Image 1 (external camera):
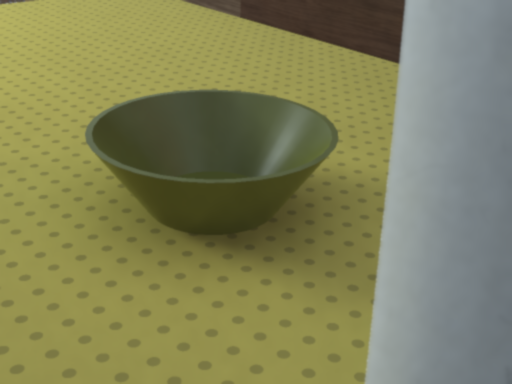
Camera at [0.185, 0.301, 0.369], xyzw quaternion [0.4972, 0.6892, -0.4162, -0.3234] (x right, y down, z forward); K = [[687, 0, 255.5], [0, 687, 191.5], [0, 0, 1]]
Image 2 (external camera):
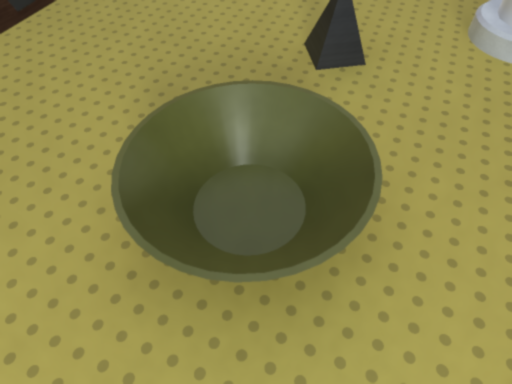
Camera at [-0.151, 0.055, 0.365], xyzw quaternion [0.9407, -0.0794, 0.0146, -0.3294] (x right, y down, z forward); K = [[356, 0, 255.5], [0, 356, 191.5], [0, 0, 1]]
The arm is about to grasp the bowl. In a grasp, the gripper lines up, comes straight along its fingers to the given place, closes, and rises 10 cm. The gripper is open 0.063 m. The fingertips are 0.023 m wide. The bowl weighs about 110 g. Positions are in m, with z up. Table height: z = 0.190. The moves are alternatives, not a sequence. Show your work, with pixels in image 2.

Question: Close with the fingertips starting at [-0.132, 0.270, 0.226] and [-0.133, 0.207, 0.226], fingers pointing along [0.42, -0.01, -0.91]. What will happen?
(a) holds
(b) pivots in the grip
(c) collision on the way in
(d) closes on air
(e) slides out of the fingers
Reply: Open fingertips: [239, 72] and [251, 134]
Their height above the table: 0.036 m
Way in: clear.
The fingers overlap it by 0.015 m from their tips.
Width at the pads: 0.013 m
Once gripped, the pads press on it about 20° from head-on.
Weight: about 110 g
Center of mass: [248, 189]
That's more twist than the pads can resist.
Answer: b

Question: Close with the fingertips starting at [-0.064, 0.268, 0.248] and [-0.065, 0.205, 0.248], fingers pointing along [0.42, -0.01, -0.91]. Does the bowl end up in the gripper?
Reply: Open fingertips: [342, 31] and [376, 89]
Their height above the table: 0.058 m
Way in: clear.
Between the pads: nothing. They close 0.020 m to the side of it.
Answer: No.
